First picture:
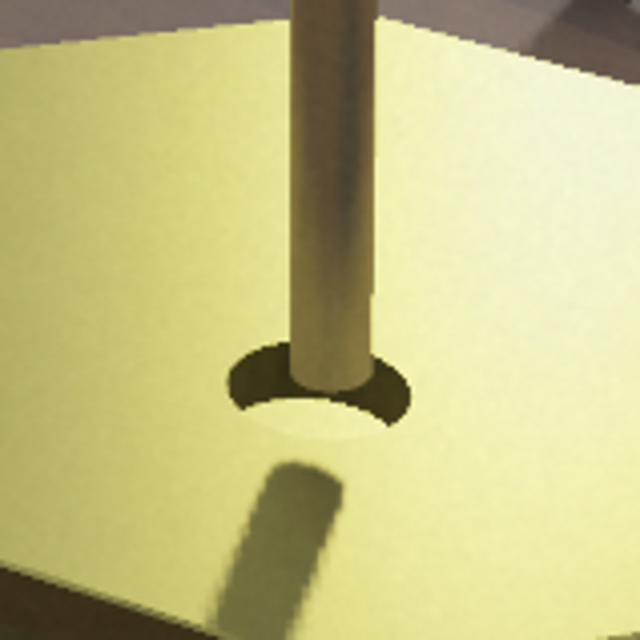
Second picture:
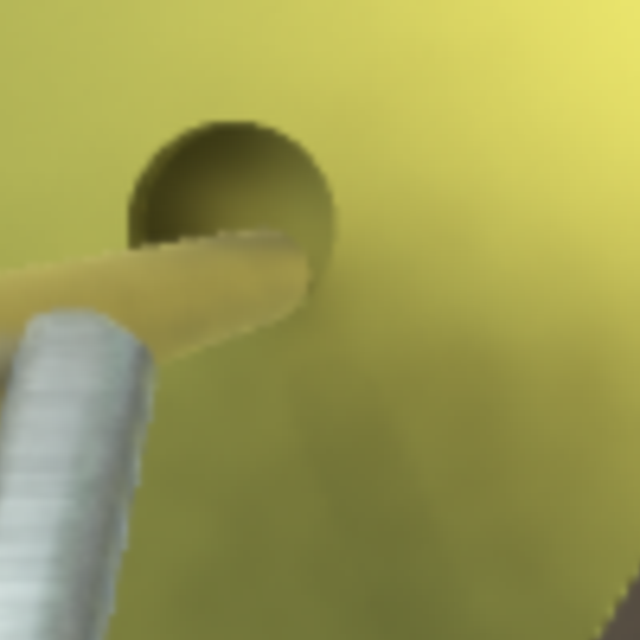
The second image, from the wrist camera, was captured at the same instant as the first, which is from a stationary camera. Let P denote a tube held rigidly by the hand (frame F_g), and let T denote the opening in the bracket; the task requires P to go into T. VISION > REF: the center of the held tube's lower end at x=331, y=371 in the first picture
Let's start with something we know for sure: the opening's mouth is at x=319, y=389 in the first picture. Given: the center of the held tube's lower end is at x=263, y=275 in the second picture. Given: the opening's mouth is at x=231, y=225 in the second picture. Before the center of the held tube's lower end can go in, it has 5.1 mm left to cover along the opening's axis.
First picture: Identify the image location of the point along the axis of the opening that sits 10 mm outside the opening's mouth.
x=329, y=293
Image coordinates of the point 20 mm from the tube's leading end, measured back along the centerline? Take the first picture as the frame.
x=332, y=167
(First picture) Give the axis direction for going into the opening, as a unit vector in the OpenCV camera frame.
[-0.07, 0.81, 0.58]
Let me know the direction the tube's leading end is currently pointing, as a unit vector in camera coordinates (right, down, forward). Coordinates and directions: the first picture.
[0.02, 0.83, 0.56]
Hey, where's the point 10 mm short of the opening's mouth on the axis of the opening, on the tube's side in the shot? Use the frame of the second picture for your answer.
x=207, y=226
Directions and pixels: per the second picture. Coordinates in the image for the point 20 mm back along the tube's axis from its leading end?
x=188, y=295
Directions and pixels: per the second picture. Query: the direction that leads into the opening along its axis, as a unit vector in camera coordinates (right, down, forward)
[0.01, 0.06, 1.00]
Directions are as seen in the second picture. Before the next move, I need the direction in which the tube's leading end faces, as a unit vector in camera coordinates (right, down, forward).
[0.10, 0.03, 0.99]
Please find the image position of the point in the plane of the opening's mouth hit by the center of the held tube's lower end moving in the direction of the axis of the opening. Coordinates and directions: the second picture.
x=273, y=273
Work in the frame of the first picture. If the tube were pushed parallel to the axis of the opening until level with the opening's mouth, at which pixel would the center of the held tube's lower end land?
x=325, y=419
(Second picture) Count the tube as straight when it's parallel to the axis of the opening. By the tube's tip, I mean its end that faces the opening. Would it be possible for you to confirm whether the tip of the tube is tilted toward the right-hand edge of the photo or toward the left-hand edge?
It is tilted toward the right-hand edge.
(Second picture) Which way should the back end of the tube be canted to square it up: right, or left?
It should be canted right.
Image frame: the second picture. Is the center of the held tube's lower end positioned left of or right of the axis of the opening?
right
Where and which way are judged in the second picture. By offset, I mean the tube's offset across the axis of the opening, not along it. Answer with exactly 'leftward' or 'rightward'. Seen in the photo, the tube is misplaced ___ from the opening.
rightward
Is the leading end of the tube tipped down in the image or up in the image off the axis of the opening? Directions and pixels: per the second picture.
up
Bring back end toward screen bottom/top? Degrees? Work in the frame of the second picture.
Toward screen top, 2°
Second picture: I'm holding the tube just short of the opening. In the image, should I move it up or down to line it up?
up
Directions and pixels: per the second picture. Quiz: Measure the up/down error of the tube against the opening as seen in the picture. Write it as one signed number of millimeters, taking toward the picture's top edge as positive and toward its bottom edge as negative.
-3.8 mm
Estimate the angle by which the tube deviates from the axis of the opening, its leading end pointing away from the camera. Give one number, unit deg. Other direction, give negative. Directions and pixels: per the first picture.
-1
